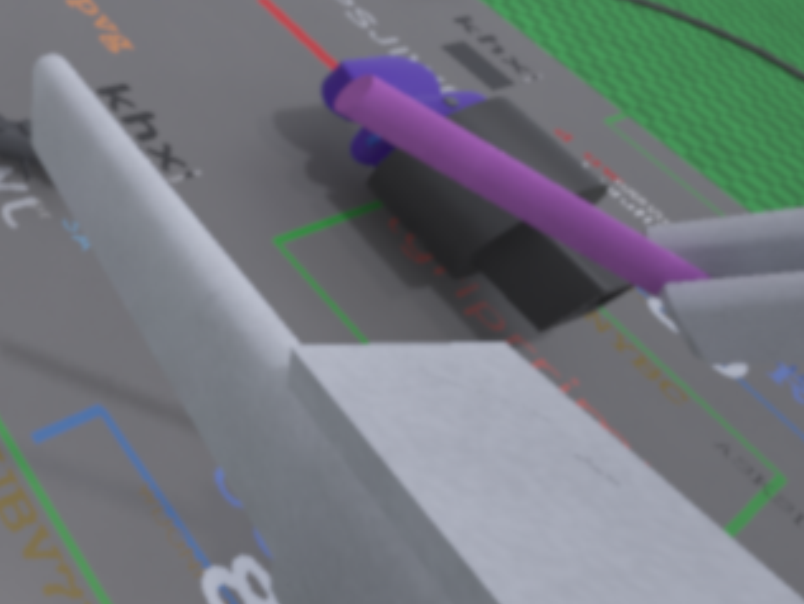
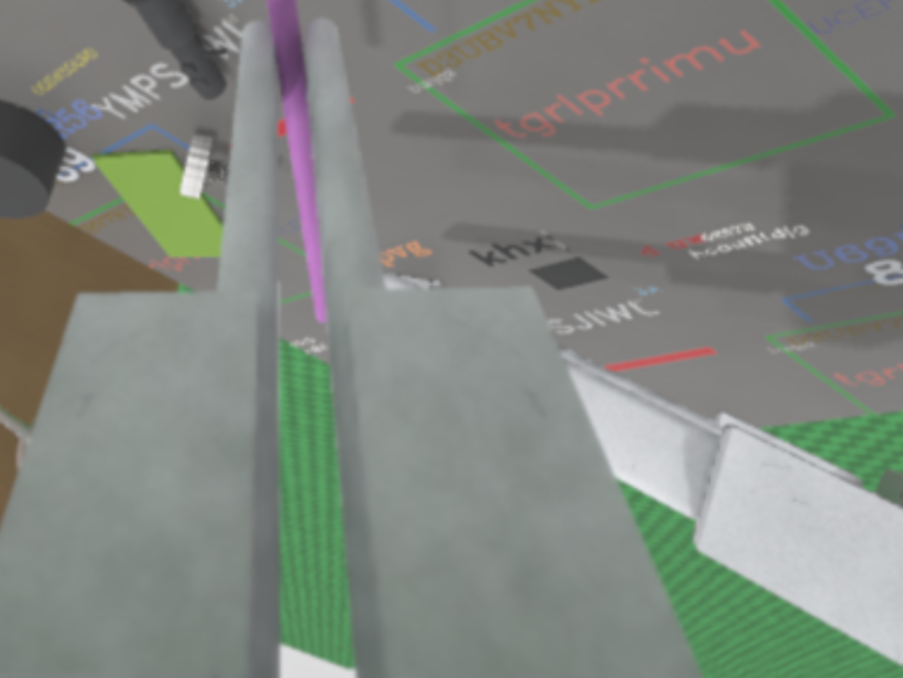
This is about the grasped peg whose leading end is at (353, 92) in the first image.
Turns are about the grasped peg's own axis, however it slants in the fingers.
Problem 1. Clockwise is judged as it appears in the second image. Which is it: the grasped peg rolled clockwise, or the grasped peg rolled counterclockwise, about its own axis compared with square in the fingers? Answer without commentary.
Clockwise
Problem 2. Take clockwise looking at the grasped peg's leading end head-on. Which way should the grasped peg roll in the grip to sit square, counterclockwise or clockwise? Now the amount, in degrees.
19.6° clockwise
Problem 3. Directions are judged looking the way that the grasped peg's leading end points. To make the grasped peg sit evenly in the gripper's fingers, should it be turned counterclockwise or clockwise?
Counterclockwise
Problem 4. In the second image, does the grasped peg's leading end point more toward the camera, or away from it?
Away
